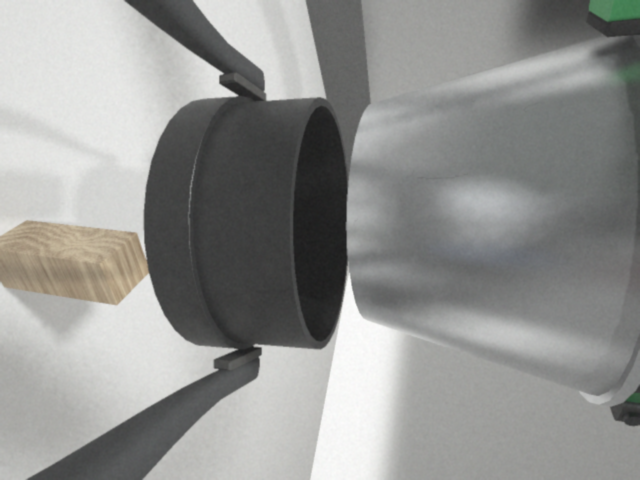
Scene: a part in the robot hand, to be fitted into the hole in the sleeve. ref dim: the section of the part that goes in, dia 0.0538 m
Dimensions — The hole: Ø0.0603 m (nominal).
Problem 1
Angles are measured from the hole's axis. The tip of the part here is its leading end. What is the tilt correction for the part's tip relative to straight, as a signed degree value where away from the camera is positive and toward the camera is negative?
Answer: -6°
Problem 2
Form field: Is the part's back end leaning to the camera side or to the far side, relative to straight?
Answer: The back end leans 6° to the camera side.
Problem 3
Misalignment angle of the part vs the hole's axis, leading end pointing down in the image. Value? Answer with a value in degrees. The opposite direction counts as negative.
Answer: -1
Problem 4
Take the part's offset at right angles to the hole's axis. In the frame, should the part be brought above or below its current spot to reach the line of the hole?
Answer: Below
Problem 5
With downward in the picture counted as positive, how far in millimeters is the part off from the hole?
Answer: -3.0 mm
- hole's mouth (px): x=328, y=224
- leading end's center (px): x=376, y=213
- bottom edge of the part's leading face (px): x=373, y=318
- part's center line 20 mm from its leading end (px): x=459, y=215
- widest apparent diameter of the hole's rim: 235 px
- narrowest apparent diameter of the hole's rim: 56 px
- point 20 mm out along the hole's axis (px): x=405, y=225
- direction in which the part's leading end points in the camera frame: [-0.94, -0.04, 0.33]
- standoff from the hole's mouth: 12.9 mm
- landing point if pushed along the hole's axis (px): x=327, y=213
